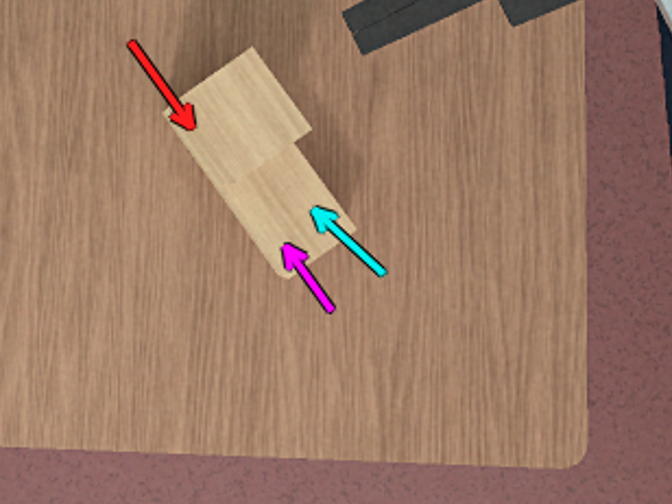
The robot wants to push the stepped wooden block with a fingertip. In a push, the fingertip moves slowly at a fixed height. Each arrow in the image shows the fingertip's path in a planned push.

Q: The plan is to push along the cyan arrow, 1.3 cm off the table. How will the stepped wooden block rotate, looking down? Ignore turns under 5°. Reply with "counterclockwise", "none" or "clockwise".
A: none
